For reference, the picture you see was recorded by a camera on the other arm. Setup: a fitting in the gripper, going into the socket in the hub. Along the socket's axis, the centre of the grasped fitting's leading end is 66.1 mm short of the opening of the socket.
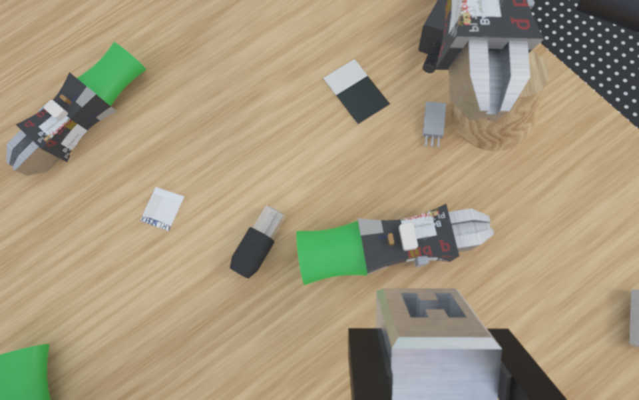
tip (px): (488, 115)
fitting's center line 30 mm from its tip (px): (484, 31)
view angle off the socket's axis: 64°
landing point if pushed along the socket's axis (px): (474, 302)
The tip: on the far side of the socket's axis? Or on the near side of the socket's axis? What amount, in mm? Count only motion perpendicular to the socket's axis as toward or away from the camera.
far side, 6.4 mm
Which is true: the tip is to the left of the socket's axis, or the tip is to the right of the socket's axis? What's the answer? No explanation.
right
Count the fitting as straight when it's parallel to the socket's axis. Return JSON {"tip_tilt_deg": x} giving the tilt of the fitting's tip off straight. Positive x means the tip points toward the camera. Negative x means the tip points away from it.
{"tip_tilt_deg": 20}
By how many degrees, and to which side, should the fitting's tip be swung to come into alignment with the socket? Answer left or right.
5 degrees, left
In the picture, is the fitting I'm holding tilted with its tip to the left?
No
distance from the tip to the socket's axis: 15.9 mm
